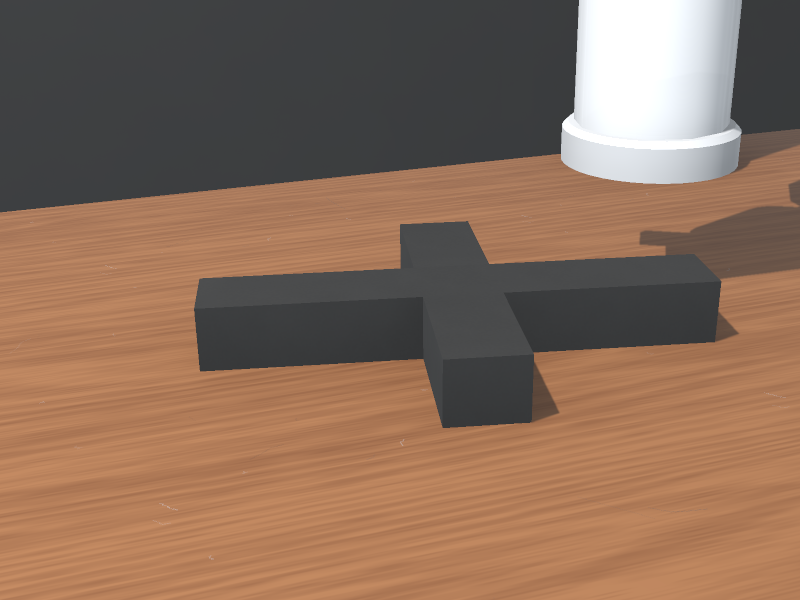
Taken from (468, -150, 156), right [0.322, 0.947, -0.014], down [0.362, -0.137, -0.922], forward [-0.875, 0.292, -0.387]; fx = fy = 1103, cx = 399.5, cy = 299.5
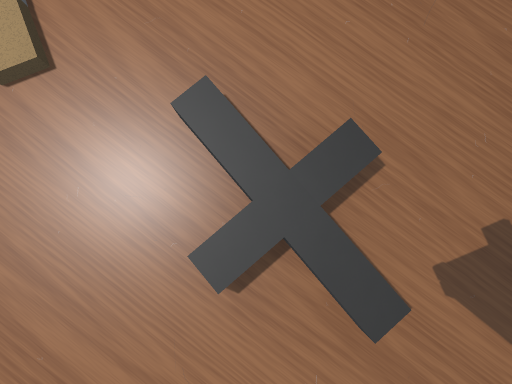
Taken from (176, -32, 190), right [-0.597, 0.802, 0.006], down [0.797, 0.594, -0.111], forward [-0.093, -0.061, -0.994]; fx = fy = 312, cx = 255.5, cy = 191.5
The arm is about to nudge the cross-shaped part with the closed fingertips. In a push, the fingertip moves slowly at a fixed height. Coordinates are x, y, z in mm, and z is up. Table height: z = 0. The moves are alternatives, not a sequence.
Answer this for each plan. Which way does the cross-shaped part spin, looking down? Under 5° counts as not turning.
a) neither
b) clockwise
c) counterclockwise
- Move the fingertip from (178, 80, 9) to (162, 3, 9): a
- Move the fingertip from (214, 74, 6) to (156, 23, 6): c
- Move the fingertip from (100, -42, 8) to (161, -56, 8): c
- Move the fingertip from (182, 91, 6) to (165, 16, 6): a
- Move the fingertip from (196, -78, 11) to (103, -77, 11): b
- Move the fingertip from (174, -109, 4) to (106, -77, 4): b
